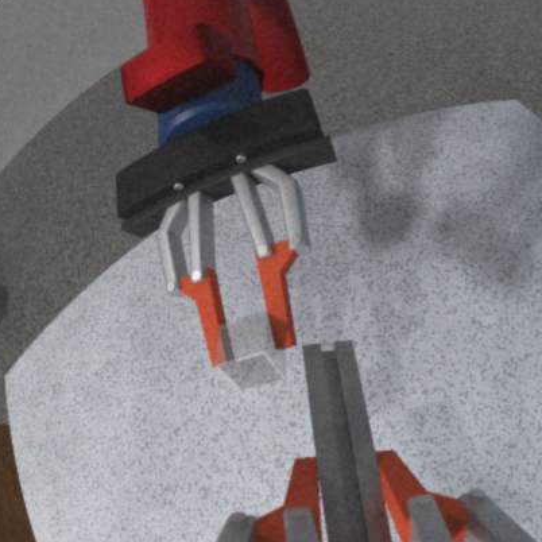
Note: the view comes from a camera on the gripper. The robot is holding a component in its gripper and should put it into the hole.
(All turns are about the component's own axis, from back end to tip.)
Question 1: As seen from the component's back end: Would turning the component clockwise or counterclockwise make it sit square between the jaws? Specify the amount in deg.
0°
